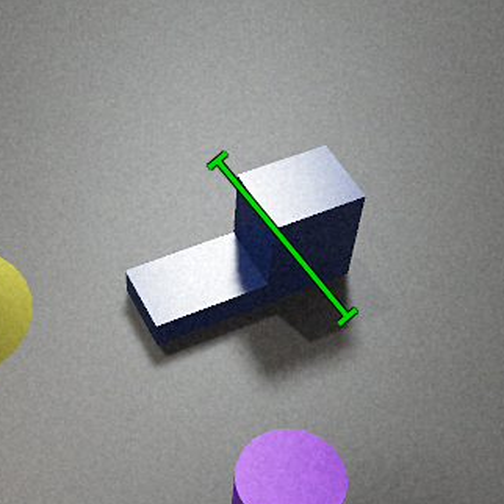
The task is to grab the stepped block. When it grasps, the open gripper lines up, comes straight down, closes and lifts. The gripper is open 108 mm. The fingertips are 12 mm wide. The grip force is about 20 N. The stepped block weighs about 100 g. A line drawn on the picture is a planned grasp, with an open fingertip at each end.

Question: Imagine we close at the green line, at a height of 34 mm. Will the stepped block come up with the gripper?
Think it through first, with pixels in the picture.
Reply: Open fingertips: (217, 160) and (347, 316)
Way in: clear.
The fingers overlap it by 20 mm from their tips.
Width at the pads: 35 mm
Once gripped, the pads press on it head-on.
Weight: about 100 g
Center of mass: (269, 242), 1 mm horizontally from the middle of where it's gripped
The pads can hold that.
Answer: Yes
